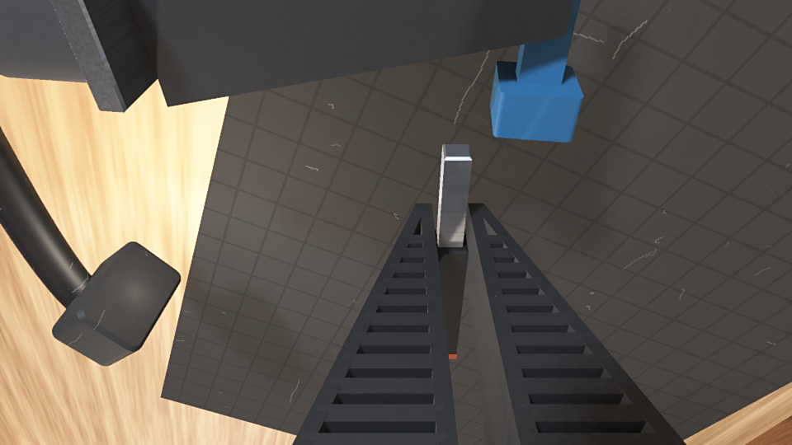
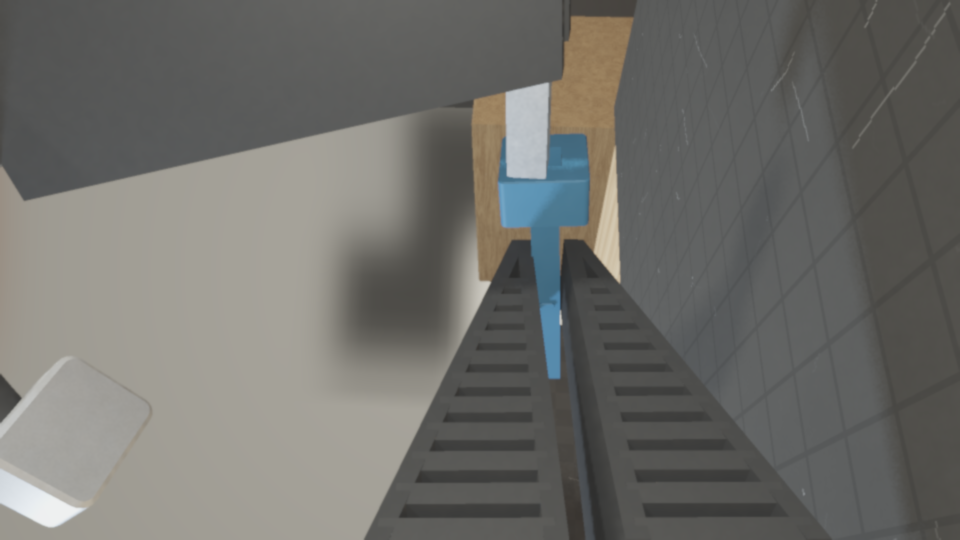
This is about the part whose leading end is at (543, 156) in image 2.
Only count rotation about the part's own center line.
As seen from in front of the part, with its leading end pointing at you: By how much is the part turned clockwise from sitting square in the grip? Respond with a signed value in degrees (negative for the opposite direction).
+4.4

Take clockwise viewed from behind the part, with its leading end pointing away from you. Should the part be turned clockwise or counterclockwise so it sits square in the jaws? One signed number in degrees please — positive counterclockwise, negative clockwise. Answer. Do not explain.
-4.4

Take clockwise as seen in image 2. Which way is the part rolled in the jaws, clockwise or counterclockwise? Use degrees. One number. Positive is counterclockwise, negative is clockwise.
-4.4

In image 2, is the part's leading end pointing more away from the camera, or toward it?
toward

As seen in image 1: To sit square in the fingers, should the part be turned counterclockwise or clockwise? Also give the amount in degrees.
clockwise, 4.4 deg
